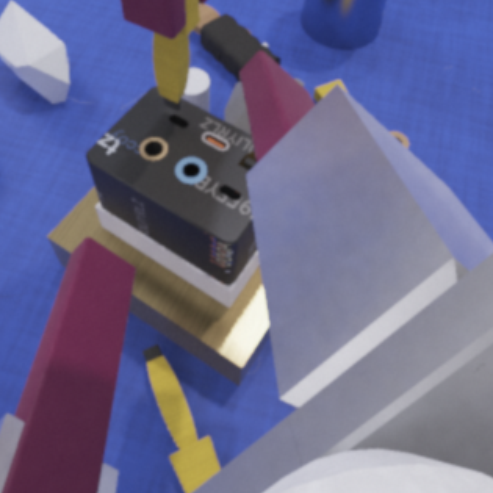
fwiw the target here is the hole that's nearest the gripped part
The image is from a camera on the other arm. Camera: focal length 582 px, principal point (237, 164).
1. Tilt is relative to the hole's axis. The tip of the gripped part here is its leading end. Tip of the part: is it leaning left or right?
Left.
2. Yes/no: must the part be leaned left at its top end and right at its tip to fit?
yes
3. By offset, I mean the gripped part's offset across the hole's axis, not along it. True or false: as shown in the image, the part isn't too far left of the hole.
False
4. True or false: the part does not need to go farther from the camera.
True
